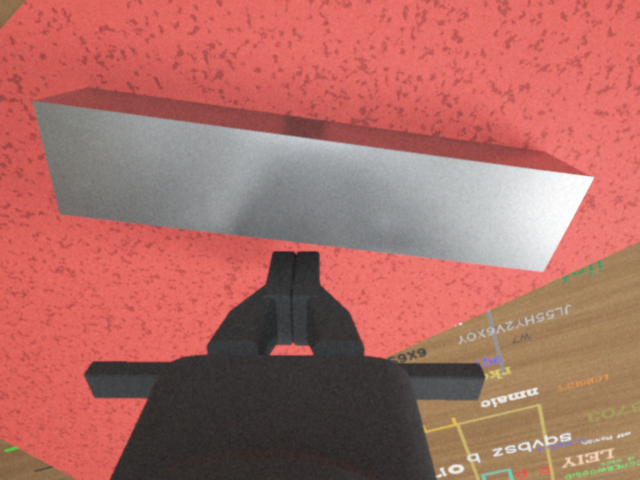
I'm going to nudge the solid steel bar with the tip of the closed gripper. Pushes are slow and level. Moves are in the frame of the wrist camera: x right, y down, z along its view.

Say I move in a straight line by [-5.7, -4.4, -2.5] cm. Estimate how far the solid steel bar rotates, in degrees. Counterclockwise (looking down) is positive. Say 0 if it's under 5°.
-16

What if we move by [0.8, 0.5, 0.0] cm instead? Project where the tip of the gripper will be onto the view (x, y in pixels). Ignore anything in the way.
[315, 286]

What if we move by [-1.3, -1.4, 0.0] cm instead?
[267, 241]

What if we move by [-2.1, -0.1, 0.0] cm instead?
[248, 272]

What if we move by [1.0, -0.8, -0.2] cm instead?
[320, 255]
